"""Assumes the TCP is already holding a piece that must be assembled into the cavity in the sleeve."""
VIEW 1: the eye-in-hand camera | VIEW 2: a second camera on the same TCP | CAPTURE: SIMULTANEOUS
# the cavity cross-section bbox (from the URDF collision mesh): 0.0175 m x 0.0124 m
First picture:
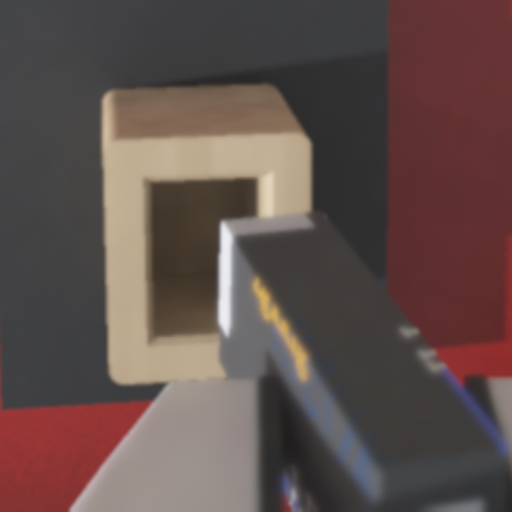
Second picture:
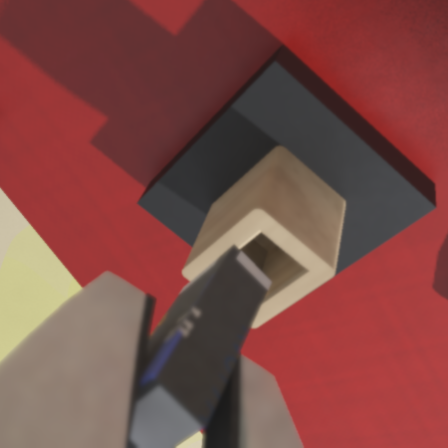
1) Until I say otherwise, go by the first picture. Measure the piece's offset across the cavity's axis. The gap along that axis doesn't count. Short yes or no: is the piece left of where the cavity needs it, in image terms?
No
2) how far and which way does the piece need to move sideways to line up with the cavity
5 mm left
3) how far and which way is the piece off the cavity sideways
5 mm right
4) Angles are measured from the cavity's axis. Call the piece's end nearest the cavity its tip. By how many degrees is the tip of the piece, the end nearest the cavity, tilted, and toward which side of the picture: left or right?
8° to the left
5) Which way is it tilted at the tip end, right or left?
left
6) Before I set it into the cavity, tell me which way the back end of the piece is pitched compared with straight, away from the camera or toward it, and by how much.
Away from the camera by 10°
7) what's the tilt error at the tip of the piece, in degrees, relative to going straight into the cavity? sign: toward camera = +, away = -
+10°
